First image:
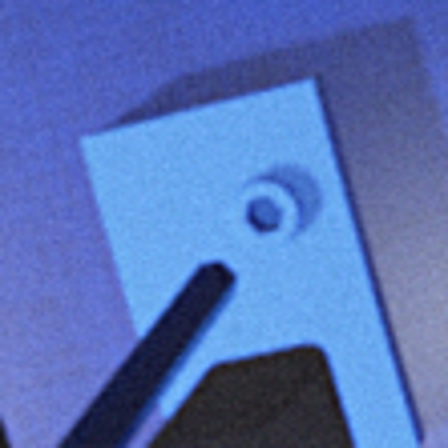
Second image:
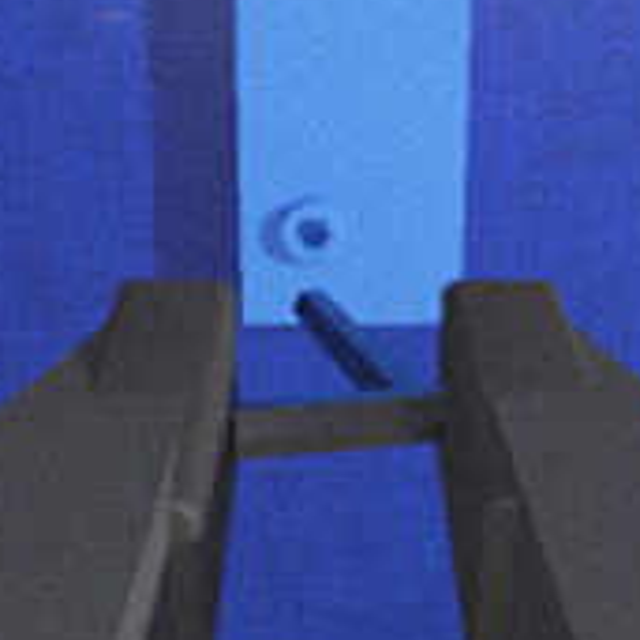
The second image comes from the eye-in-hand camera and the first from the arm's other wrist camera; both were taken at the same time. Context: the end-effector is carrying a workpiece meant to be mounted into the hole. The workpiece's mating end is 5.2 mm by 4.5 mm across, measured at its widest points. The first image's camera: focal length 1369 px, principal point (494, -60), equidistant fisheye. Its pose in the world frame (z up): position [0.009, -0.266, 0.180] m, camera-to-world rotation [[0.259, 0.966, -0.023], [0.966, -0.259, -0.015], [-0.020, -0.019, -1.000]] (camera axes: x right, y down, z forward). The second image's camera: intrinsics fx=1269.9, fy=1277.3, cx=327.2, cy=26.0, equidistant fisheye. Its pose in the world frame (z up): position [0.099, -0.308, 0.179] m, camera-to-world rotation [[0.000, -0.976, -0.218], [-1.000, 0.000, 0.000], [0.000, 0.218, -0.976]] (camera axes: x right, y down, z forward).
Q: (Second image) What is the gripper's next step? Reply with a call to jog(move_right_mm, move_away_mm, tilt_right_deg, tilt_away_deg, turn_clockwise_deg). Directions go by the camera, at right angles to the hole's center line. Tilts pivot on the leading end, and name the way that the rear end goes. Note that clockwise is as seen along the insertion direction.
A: jog(-0.2, 1.8, -12, 13, 0)
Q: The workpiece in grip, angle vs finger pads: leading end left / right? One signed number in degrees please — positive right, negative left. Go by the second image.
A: -12
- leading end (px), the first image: (218, 277)
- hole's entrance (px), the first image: (264, 215)
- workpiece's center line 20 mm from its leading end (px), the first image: (146, 373)
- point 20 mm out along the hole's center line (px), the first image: (230, 246)
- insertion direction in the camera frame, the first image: [0.02, 0.02, 1.00]
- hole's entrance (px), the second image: (312, 234)
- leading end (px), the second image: (311, 306)
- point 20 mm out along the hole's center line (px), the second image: (310, 293)
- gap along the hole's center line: 27.8 mm
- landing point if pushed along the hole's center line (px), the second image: (313, 223)
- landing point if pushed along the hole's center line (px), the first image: (266, 228)
